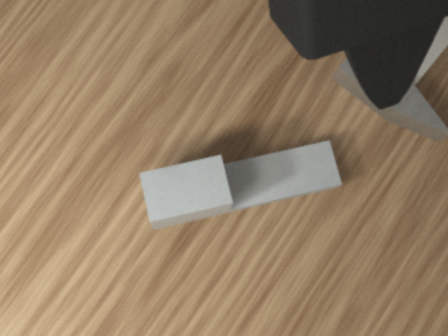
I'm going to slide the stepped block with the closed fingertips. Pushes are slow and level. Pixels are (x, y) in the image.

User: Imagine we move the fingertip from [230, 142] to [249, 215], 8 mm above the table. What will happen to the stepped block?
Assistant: It slides, and turns clockwise by about 40° (seen from above).
